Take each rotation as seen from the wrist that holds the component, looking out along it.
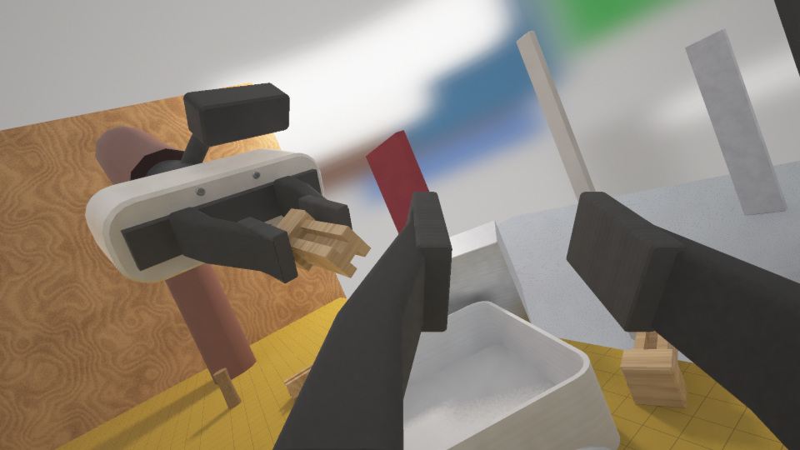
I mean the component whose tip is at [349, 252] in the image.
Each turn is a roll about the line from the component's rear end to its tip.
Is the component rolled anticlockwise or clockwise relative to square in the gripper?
Clockwise
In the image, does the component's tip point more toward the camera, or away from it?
Toward
